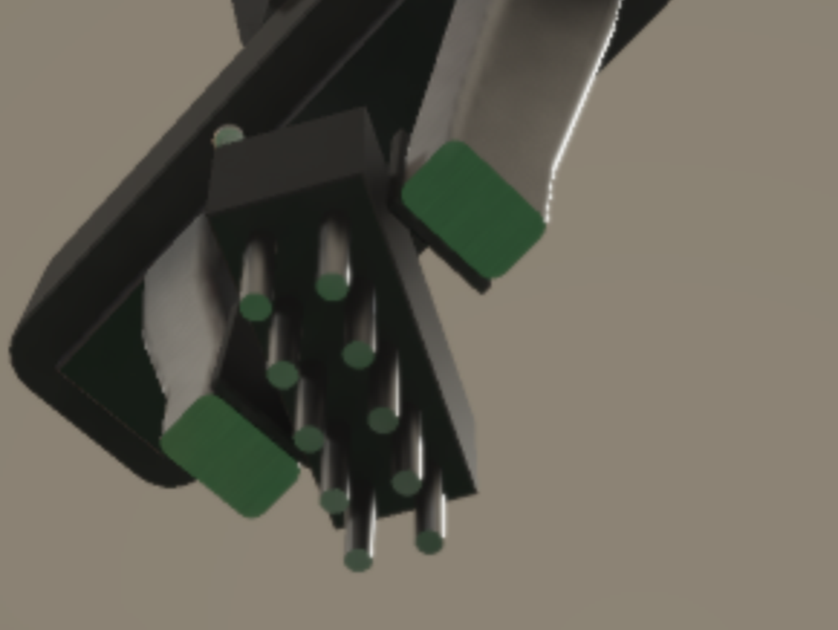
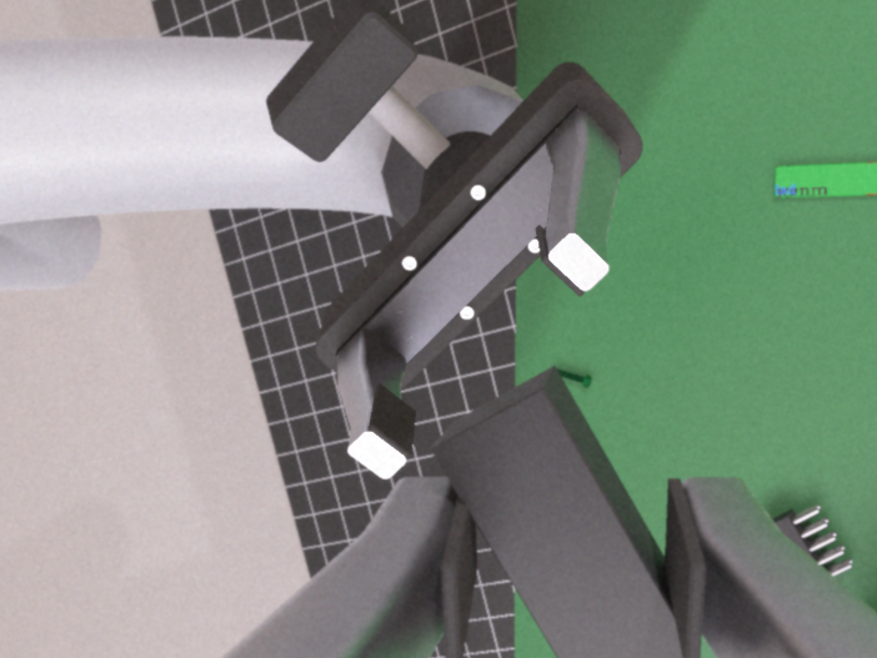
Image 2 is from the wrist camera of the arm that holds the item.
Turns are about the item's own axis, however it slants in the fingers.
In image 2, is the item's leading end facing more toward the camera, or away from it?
Away
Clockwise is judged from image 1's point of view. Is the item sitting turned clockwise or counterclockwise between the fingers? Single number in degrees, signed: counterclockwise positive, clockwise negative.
-30
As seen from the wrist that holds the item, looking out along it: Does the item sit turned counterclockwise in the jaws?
Yes
